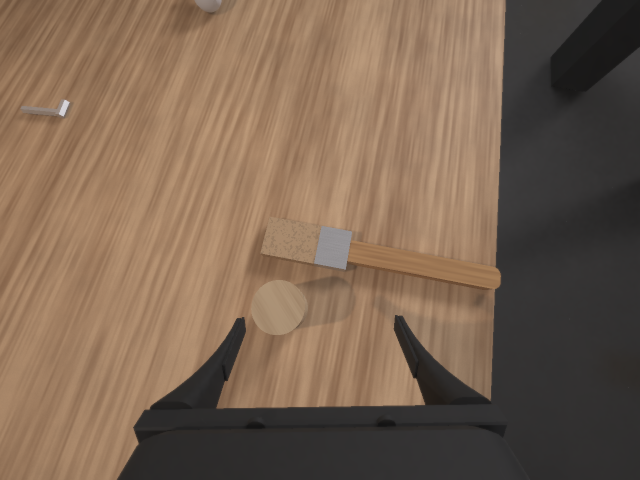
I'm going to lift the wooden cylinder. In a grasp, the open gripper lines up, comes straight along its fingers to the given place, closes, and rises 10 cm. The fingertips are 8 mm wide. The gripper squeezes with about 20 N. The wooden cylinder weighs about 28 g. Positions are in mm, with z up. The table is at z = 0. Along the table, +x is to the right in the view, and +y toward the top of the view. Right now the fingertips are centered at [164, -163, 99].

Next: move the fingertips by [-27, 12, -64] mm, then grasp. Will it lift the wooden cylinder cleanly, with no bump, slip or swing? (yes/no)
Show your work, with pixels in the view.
Open fingertips: [232, 302] and [330, 301]
Their height above the table: 35 mm
Way in: clear.
The fingers overlap it by 19 mm from their tips.
Width at the pads: 34 mm
Once gripped, the pads press on it head-on.
Weight: about 28 g
Center of mass: [282, 307]
The pads can hold that.
Answer: yes
